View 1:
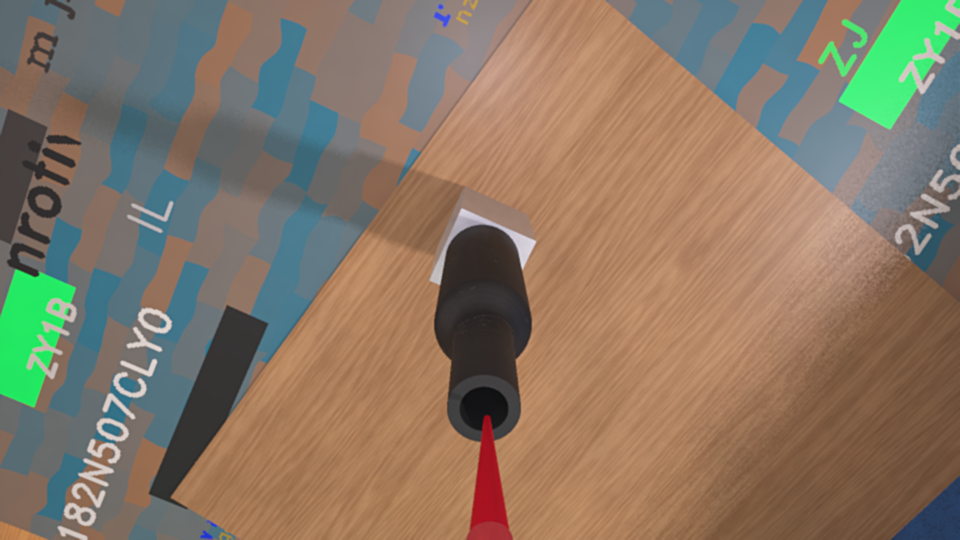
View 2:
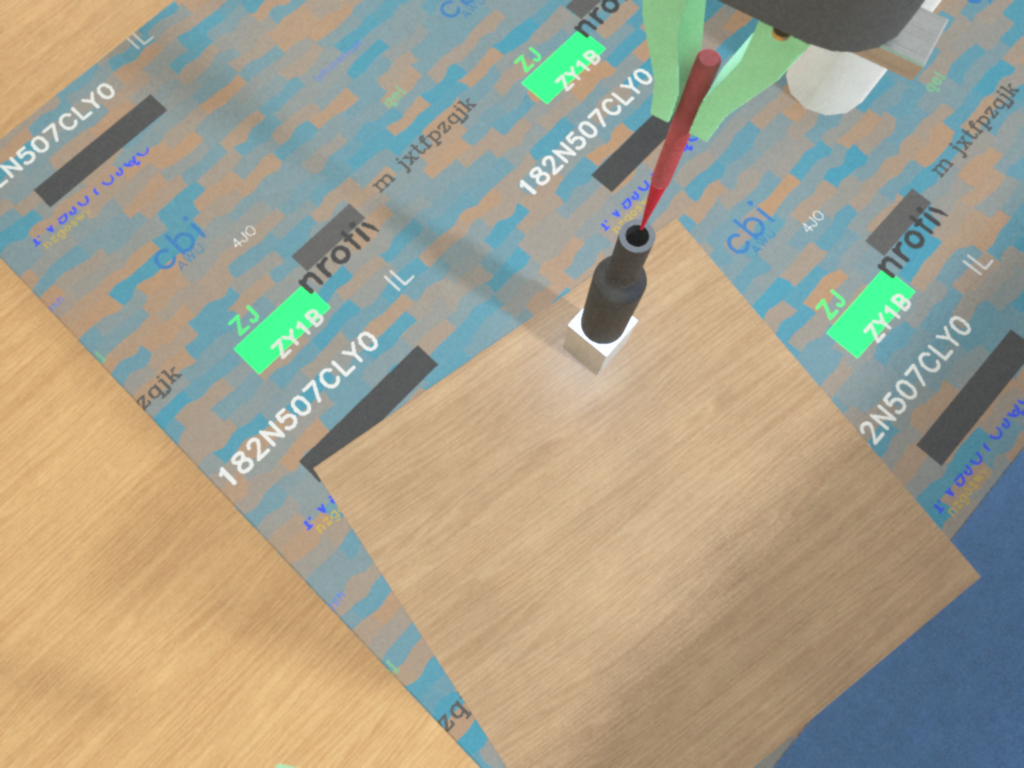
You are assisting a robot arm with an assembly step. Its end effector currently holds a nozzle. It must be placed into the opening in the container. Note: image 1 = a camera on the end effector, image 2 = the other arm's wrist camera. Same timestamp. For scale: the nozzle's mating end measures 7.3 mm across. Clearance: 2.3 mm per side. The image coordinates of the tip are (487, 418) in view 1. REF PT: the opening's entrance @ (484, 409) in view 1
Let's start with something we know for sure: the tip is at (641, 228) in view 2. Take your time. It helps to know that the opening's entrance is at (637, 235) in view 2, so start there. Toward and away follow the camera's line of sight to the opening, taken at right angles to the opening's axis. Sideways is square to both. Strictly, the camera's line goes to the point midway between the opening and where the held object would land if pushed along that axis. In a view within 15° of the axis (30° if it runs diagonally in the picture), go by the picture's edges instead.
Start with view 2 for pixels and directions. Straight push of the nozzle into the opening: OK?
Yes. It's lined up and straight, so guide it straight in.
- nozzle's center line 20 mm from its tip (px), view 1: (488, 464)
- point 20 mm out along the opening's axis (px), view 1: (484, 452)
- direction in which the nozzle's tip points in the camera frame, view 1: [-0.01, -0.29, 0.96]
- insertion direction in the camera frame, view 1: [-0.01, -0.29, 0.96]
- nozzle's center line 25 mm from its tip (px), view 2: (651, 203)
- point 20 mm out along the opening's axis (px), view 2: (644, 216)
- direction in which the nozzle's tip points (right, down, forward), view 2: [0.01, 0.23, 0.97]
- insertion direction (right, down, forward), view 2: [0.01, 0.23, 0.97]
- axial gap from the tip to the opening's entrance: 6 mm
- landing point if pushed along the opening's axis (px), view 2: (639, 234)
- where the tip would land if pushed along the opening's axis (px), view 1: (486, 405)

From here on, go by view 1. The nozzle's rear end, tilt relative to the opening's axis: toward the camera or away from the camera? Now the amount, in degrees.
toward, 0.1°
